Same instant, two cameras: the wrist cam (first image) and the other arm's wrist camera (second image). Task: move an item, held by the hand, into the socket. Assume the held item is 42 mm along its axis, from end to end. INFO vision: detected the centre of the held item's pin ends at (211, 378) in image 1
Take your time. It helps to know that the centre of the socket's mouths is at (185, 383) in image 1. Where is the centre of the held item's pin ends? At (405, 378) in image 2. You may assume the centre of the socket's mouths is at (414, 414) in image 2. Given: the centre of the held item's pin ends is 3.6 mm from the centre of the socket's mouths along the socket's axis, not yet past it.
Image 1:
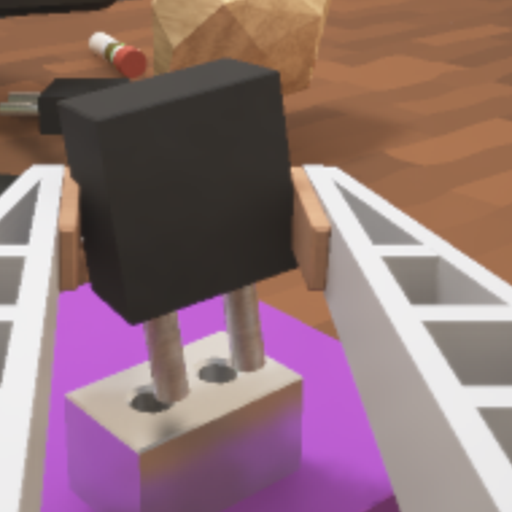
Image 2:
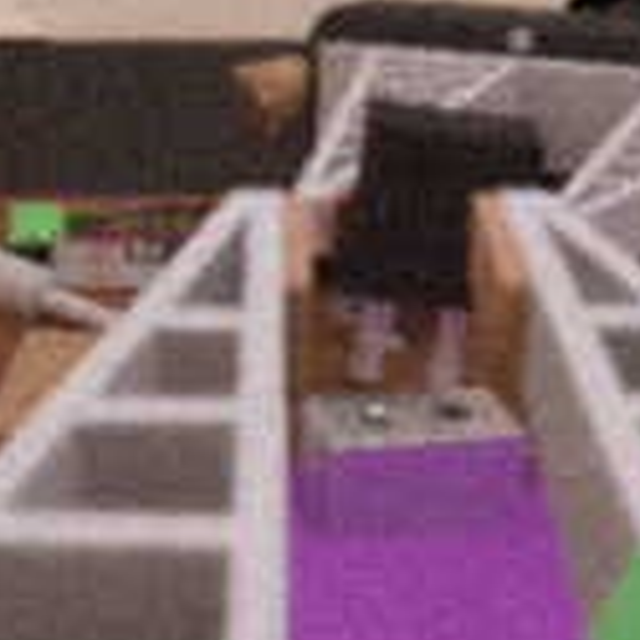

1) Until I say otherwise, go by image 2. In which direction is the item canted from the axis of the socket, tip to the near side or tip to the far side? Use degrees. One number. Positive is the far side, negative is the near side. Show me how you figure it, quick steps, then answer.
If it were straight, the item would be seen about 68° from end-on
It's seen about 64° from end-on
Its back end leans 68 - 64 = 4° to the near side, so its tip points to the far side
So: 4
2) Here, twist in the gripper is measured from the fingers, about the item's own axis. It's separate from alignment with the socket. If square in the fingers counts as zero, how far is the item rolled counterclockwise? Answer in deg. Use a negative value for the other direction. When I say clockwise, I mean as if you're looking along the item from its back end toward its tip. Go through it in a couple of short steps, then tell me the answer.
Across its tip, its midline runs from (352, 371) to (458, 384)
Square in the fingers, that would run from (355, 362) to (456, 394)
So it's rolled about 23° counterclockwise
So: 23
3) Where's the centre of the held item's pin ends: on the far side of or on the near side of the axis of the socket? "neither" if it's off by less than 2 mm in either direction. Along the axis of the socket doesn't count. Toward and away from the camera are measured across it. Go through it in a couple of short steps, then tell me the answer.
Image 2: tip at (405, 378), socket at (414, 414)
Image 1: tip at (211, 378), socket at (185, 383)
Let g be the gap along the axis, d the offset away from image 2's camera, and s the offset to the right in image 2
s ≈ -1.8 mm
In image 2 it looks 5.4 mm out along the axis: 0.92 g + 0.4 d = 5.4
In image 1 it looks 0.8 mm out along the axis: 0.85 g - 0.49 d - 0.18 s = 0.8
Solving: g = 3.6 mm, d = 5.3 mm
So: far side
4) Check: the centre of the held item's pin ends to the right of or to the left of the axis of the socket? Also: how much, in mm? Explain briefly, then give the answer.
Tip at (405, 378), socket at (414, 414)
Gap along the axis ≈ 3.6 mm
Pushed straight in, it lands at (403, 399)
Its miss has a component of 11.9 px left
Scale that way ≈ 6.6 px/mm
Offset = 11.9 / 6.6 = 1.8 mm
So: left, 1.8 mm
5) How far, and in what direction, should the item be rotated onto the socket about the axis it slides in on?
12 degrees counterclockwise
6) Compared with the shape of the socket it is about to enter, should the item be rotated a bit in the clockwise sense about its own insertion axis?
No
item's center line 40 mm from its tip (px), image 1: (168, 97)
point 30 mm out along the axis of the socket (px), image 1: (183, 185)
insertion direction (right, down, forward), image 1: [0.03, 0.95, 0.30]
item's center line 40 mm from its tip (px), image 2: (455, 130)
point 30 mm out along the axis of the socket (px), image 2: (428, 222)
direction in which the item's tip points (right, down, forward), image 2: [-0.16, 0.94, 0.30]
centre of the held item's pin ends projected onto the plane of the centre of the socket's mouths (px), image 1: (211, 401)
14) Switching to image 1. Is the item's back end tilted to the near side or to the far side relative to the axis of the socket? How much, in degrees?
far side, 1 degree
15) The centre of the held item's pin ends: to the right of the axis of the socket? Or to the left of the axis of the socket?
right
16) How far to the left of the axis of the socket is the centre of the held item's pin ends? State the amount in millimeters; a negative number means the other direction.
-3.6
